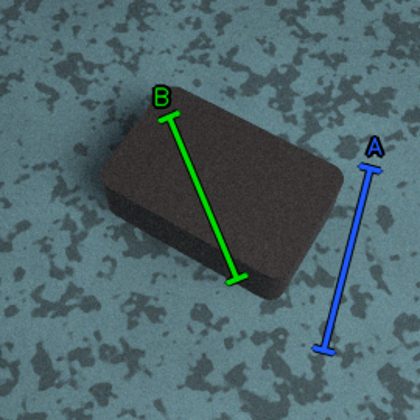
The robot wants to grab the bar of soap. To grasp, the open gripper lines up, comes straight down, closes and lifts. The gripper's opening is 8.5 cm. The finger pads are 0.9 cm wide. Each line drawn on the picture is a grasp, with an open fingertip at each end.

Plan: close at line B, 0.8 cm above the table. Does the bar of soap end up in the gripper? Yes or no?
No
